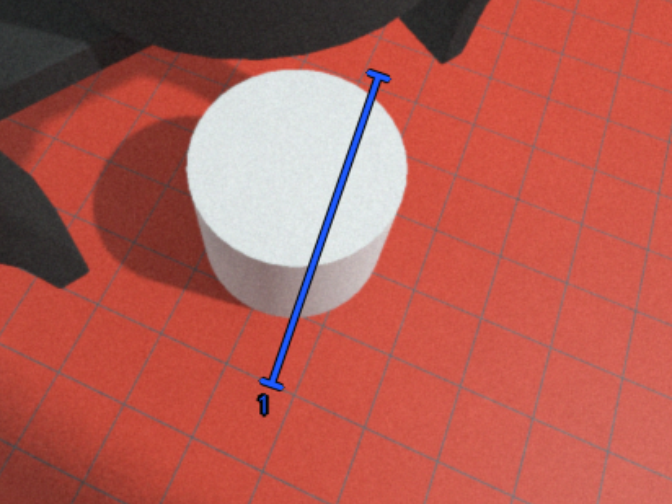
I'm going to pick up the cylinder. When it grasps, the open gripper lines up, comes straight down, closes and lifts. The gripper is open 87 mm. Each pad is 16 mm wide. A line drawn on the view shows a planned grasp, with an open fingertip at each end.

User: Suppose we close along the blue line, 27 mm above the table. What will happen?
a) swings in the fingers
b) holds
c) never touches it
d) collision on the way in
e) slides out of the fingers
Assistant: b
